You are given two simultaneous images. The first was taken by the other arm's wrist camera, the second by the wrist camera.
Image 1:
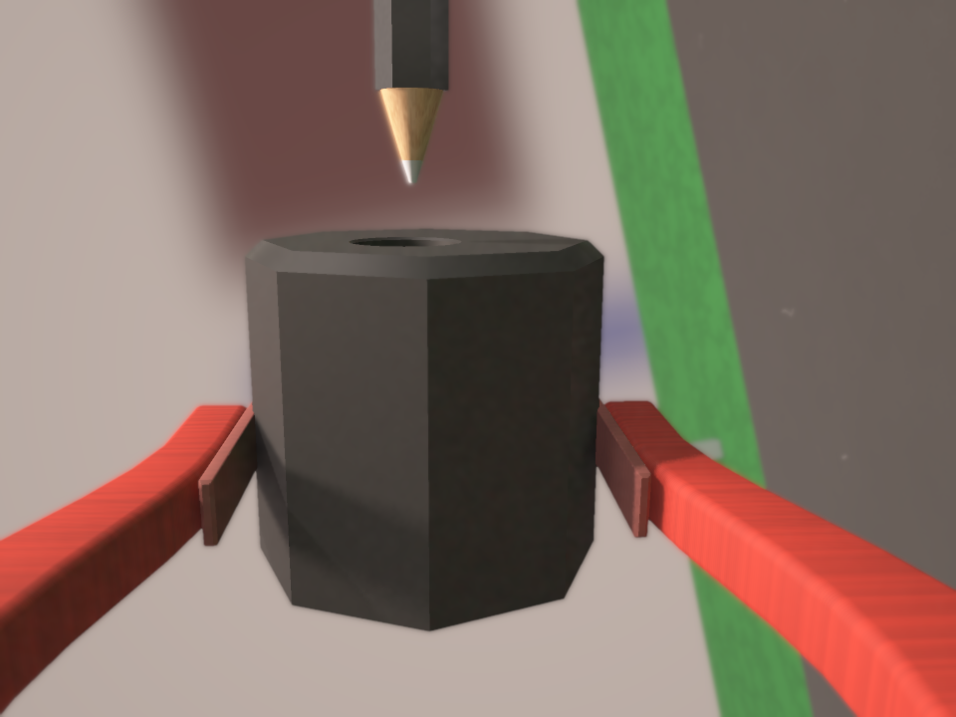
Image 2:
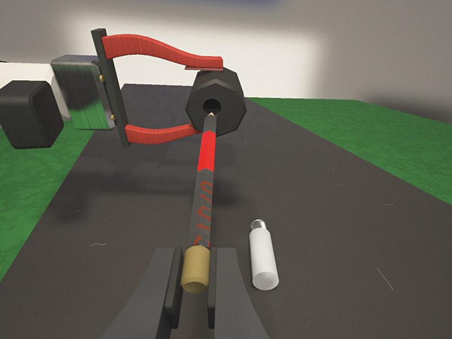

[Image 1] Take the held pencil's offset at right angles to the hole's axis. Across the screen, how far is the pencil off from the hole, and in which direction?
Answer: 1.1 mm to the right

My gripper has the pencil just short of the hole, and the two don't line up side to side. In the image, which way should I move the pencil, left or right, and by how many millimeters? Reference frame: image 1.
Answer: Left, 1.1 mm

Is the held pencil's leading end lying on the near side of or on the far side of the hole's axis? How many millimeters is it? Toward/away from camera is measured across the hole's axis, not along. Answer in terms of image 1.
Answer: Near side, 0.1 mm
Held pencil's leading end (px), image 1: (412, 183)
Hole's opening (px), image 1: (405, 241)
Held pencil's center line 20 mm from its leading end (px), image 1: (411, 20)
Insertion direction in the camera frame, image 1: [-0.01, 0.98, 0.22]
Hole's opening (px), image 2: (212, 107)
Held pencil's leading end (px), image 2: (211, 113)
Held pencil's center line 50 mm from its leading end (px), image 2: (208, 149)
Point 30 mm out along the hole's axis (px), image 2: (210, 125)
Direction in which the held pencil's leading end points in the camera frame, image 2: [-0.02, -0.60, 0.80]
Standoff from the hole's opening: 7.6 mm
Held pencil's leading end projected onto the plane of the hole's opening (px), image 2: (212, 109)
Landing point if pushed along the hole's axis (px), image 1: (413, 241)

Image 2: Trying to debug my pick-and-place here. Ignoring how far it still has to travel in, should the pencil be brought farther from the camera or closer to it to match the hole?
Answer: Closer

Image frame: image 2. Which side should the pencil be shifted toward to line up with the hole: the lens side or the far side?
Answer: the lens side
